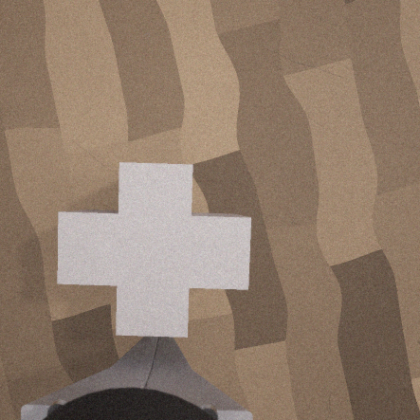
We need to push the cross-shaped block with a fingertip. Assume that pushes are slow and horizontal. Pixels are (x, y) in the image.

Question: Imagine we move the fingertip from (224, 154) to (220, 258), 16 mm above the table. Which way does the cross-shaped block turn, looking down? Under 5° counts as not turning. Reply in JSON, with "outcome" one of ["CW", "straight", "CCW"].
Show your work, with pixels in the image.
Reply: In the image, it goes mostly down.
The center of mass is at (158, 244).
The push's line passes right of the center of mass.
Pushing down, right of the center of mass, turns it clockwise.
Answer: {"outcome": "CW"}
